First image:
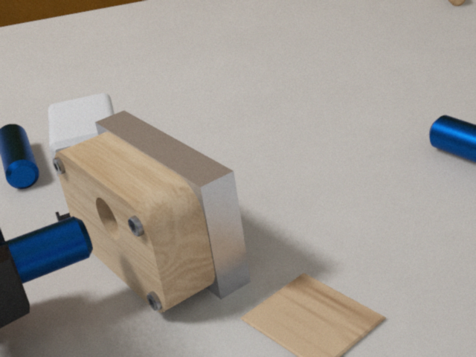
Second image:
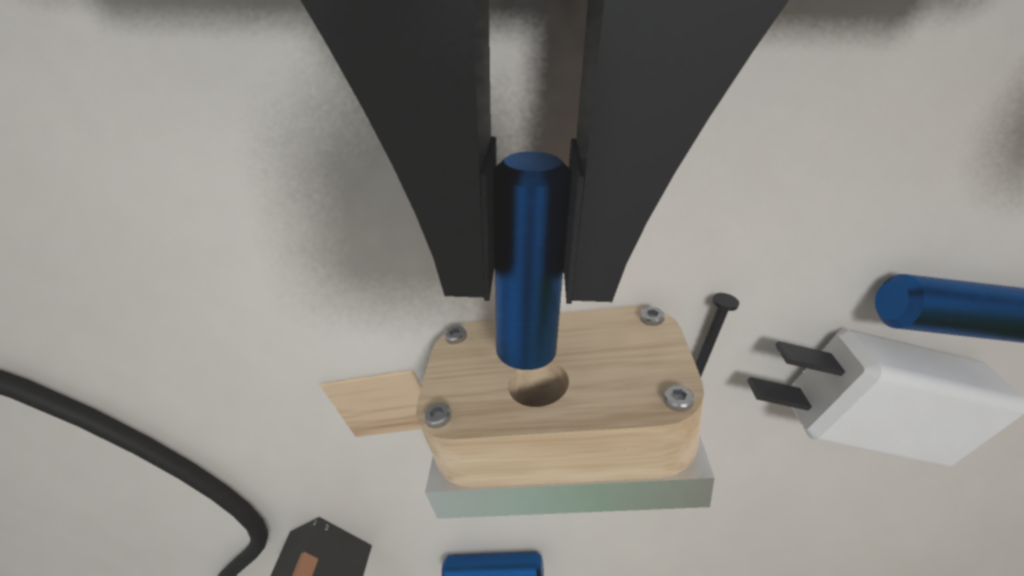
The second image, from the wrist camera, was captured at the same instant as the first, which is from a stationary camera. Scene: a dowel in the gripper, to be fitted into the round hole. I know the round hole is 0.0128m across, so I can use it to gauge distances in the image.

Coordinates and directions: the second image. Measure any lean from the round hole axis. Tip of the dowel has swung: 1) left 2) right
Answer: 1

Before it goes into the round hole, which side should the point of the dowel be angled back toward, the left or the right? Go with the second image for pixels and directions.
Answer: It should be angled back toward the right.

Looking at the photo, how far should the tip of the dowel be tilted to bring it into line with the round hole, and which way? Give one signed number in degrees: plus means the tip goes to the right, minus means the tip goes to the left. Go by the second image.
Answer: 10°

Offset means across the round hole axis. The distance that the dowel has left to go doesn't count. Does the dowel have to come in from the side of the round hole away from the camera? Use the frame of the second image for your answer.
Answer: Yes

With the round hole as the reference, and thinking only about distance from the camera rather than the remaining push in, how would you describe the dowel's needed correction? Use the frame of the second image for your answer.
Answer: Closer to the camera

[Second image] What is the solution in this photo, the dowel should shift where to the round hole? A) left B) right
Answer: B

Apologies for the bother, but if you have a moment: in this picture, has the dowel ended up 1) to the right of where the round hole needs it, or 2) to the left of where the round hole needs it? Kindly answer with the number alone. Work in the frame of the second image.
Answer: 2
